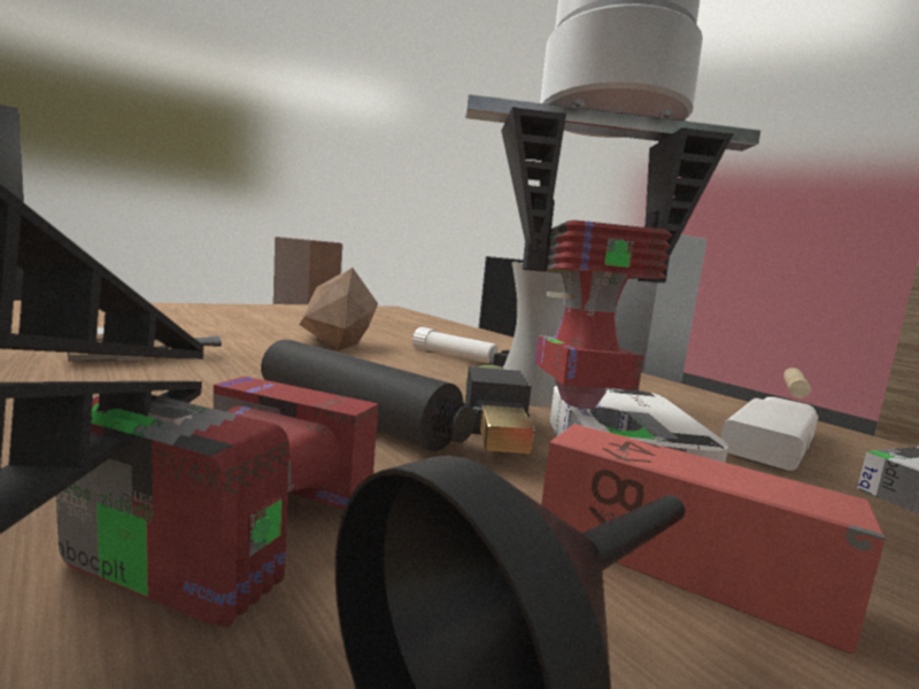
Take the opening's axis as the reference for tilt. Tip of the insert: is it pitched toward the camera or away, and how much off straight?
Toward, 3.6°

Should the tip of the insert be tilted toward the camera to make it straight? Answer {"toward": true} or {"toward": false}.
{"toward": false}

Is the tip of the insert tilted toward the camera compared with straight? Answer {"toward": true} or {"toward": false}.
{"toward": true}

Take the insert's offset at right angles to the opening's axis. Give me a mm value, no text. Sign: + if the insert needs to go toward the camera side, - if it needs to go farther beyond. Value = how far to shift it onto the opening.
-5.2

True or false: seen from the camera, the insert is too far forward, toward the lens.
True

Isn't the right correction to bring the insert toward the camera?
No

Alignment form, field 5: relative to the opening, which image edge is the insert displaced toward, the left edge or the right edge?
Left edge

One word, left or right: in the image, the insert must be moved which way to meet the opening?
right
